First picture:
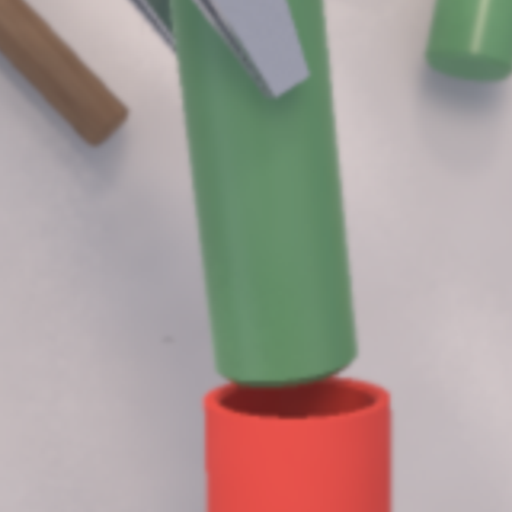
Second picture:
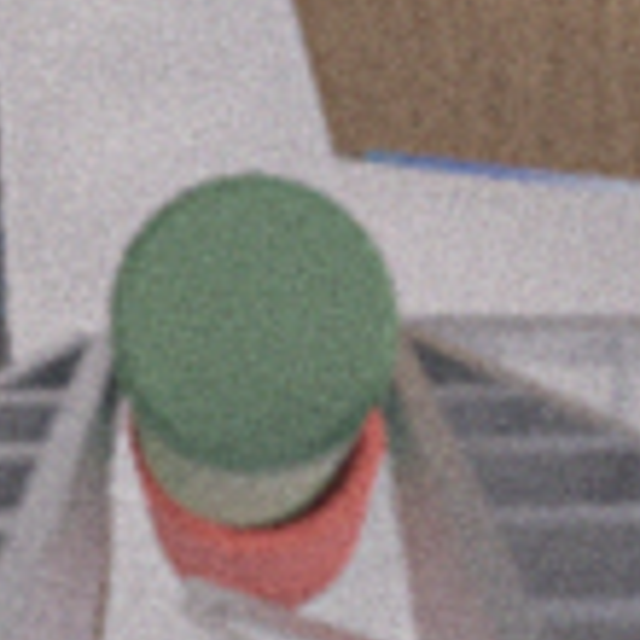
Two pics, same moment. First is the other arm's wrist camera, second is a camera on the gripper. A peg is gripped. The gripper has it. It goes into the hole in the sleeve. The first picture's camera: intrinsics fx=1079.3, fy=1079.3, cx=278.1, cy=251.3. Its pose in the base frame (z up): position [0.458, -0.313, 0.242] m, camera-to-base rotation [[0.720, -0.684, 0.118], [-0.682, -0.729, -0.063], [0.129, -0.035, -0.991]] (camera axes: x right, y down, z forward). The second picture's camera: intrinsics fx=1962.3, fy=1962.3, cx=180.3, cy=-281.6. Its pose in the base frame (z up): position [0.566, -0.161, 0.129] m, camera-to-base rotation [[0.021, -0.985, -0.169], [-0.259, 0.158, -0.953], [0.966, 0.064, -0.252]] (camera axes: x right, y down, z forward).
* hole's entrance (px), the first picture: (297, 396)
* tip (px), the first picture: (287, 367)
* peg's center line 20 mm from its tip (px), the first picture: (271, 228)
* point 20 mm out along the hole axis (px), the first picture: (294, 255)
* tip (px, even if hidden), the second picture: (239, 414)
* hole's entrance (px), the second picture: (255, 413)
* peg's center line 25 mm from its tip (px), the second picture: (243, 383)
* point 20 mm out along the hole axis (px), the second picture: (255, 367)
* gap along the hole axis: 3.9 mm
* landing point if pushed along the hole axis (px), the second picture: (239, 422)
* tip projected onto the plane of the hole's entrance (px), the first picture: (287, 394)
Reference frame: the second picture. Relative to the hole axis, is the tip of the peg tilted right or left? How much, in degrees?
1.3° left
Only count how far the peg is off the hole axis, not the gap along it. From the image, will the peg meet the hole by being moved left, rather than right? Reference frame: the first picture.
No
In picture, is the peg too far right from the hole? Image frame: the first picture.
No
